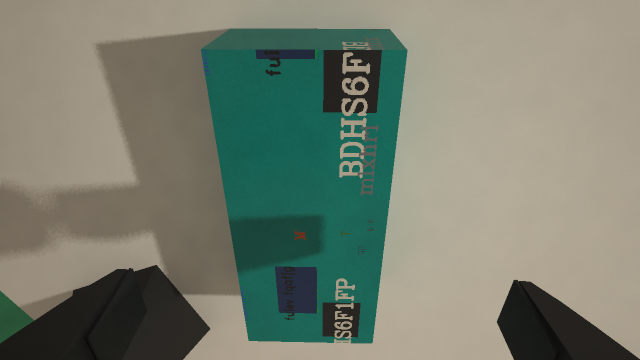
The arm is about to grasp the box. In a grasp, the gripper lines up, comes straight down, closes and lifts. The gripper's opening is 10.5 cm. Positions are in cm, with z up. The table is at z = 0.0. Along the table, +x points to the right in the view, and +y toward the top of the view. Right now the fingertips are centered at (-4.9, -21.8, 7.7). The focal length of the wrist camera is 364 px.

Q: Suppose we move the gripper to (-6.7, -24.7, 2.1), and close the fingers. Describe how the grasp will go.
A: It's held firmly, and lifts cleanly.

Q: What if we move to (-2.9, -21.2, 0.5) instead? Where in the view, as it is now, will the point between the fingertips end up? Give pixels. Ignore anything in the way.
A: (369, 159)

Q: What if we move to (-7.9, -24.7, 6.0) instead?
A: (241, 312)

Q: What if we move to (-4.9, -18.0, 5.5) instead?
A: (323, 143)
